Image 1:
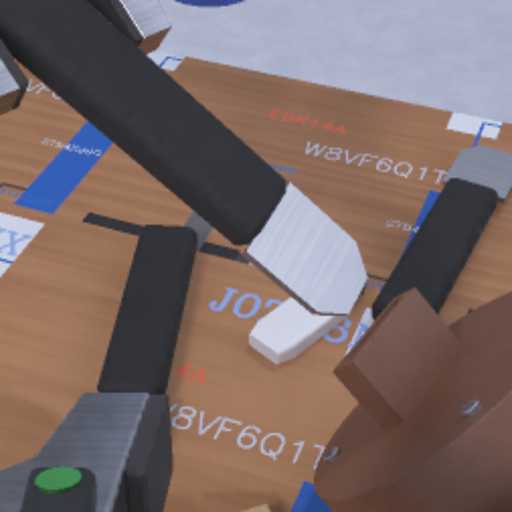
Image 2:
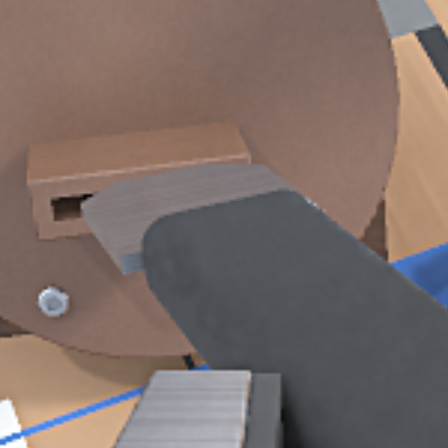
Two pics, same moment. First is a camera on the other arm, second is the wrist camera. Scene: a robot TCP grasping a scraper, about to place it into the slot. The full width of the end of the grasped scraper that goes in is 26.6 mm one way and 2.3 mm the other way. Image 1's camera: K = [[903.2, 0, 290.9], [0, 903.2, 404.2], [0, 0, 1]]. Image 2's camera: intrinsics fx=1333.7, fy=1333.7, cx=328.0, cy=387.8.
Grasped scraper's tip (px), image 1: (357, 296)
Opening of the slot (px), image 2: (143, 198)
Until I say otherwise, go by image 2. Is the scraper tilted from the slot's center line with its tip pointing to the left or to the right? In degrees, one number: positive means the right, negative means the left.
-11
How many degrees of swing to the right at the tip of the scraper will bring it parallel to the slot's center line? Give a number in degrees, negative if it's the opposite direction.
11
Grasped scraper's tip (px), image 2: (160, 177)
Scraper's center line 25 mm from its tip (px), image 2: (210, 226)
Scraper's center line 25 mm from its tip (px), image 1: (286, 235)
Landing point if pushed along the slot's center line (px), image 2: (156, 157)
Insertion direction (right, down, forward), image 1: [0.65, 0.73, 0.21]
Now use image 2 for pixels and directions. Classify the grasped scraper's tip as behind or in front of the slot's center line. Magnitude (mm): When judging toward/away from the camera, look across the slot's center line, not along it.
5.9 mm in front
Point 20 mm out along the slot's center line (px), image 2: (151, 240)
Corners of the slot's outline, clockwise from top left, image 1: (394, 300), (402, 296), (351, 357), (344, 361)
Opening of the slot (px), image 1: (374, 328)
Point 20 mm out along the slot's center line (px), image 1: (327, 272)
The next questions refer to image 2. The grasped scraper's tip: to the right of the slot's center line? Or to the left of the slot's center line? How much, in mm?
3.1 mm right
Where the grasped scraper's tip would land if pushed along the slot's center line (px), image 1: (382, 327)
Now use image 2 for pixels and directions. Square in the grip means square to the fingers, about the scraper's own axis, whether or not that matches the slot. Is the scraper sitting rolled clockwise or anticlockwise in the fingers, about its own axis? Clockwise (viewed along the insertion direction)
Anticlockwise
